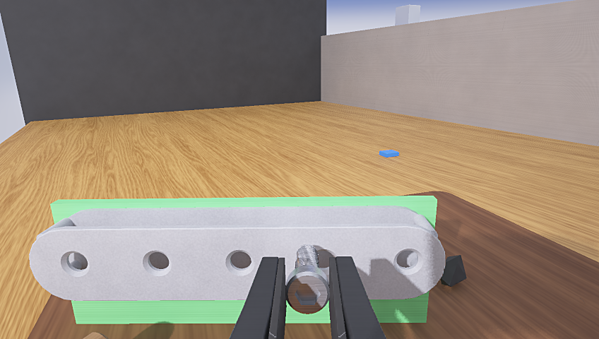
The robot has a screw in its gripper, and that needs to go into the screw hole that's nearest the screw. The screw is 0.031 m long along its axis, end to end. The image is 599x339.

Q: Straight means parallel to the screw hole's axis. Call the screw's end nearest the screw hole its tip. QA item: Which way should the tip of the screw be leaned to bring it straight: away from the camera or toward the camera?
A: The tip should be leaned 9° toward the camera.
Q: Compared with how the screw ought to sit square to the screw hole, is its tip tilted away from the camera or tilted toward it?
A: Away from the camera
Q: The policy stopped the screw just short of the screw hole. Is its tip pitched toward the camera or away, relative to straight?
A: Its tip is pitched away from the camera.
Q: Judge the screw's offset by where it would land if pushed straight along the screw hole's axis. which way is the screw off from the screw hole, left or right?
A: left
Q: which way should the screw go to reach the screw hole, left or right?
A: right
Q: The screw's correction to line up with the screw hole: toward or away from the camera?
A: Away
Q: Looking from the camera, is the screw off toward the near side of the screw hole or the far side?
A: Near side
